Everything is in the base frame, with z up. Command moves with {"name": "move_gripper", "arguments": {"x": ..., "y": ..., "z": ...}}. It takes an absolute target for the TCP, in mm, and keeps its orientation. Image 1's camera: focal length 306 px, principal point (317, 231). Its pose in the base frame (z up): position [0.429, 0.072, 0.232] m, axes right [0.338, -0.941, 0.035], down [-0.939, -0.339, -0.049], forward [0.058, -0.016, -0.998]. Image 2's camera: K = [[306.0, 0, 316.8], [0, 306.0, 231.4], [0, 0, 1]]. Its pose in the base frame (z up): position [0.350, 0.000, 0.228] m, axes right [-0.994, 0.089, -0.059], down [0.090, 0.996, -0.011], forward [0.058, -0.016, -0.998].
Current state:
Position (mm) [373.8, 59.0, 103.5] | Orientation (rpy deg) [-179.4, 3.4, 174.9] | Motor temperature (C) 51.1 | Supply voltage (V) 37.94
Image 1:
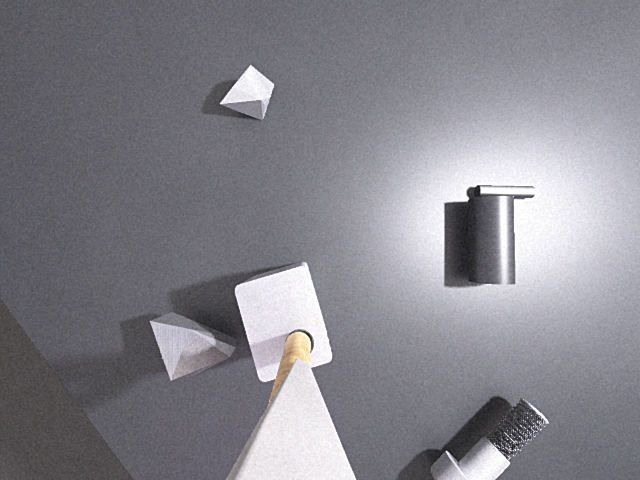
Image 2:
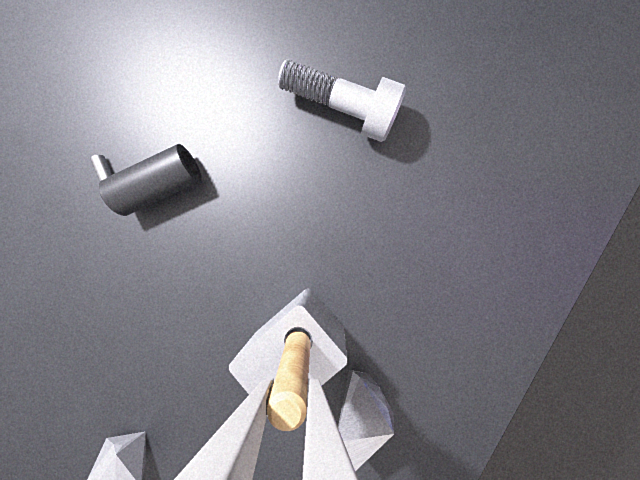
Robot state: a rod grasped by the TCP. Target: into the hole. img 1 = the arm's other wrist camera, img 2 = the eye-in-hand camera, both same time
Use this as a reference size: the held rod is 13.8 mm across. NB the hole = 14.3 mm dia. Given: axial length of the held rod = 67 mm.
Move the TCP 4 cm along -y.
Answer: {"name": "move_gripper", "arguments": {"x": 373.8, "y": 19.0, "z": 103.5}}

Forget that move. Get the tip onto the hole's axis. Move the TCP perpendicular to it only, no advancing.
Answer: {"name": "move_gripper", "arguments": {"x": 373.7, "y": 58.1, "z": 103.5}}
